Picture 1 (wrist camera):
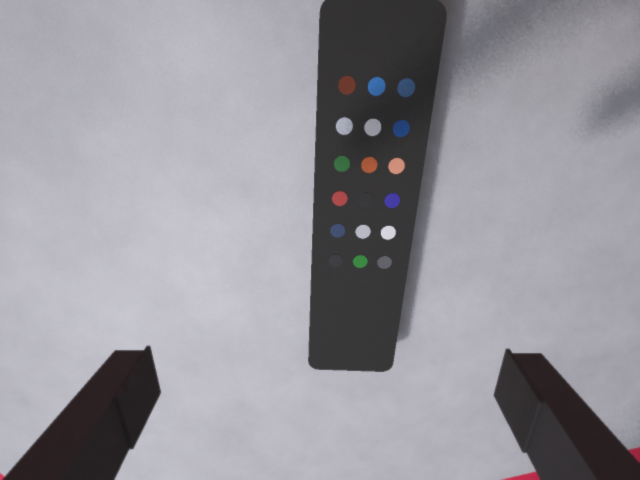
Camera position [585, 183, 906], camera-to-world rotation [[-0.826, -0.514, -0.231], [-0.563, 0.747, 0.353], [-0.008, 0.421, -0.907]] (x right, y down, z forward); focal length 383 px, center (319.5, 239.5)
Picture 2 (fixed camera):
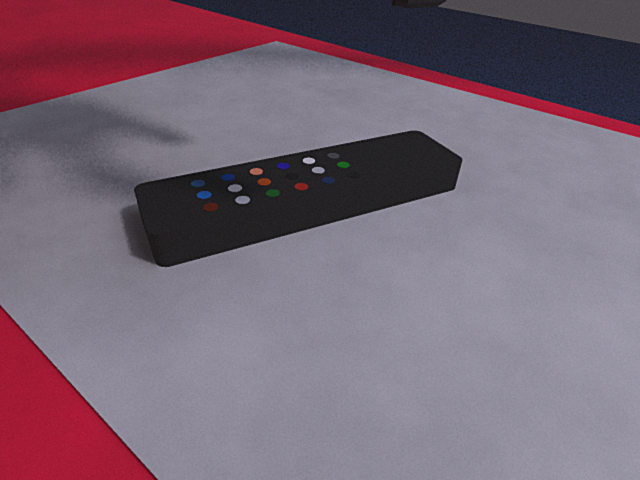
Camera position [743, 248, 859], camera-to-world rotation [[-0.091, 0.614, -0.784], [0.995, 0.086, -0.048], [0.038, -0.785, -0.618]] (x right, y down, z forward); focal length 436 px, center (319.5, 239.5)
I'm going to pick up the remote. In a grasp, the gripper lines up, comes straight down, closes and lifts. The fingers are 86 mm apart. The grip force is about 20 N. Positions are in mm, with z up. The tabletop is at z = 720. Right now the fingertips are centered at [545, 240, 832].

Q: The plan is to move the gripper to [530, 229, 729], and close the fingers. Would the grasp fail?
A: No

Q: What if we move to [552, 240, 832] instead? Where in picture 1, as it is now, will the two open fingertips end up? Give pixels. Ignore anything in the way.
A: [128, 356] and [477, 359]

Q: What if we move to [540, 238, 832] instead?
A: [177, 373] and [518, 376]

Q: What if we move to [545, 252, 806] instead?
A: [172, 331] and [438, 333]

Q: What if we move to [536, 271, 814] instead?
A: [163, 400] and [425, 402]
